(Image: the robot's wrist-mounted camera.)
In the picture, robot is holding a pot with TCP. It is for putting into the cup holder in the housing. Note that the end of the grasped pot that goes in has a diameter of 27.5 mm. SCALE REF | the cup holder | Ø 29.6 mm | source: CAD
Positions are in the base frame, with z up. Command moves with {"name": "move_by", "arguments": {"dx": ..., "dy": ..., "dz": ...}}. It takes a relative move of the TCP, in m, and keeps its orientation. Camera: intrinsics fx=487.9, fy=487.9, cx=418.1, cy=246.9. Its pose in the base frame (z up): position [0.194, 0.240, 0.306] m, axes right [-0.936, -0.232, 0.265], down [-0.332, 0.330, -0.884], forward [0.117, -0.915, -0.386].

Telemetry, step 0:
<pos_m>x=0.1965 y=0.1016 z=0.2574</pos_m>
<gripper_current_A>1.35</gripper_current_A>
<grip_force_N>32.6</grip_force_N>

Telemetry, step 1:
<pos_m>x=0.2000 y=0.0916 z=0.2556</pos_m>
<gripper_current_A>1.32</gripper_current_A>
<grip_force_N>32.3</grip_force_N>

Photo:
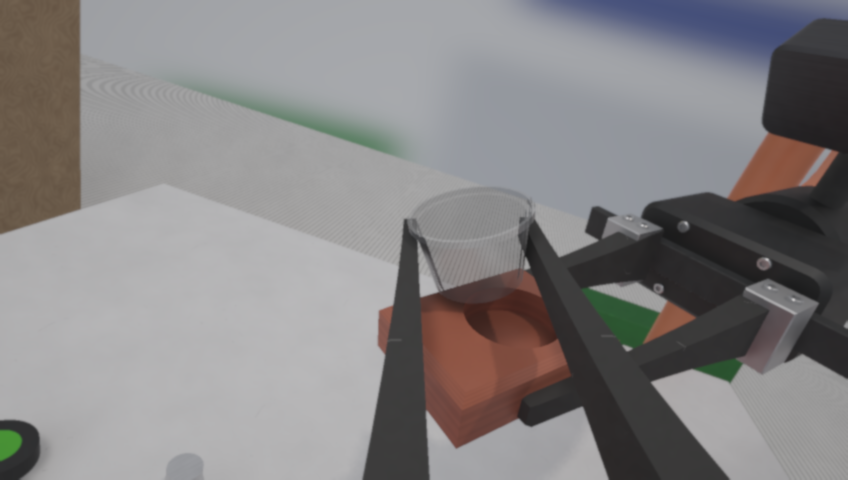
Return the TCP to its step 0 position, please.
{"name": "move_by", "arguments": {"dx": -0.0035, "dy": 0.0100, "dz": 0.0018}}
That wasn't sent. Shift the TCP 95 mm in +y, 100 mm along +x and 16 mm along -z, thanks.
{"name": "move_by", "arguments": {"dx": 0.1000, "dy": 0.0950, "dz": -0.0160}}
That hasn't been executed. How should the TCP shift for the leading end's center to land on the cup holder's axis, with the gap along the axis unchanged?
{"name": "move_by", "arguments": {"dx": -0.0124, "dy": 0.0098, "dz": 0.0007}}
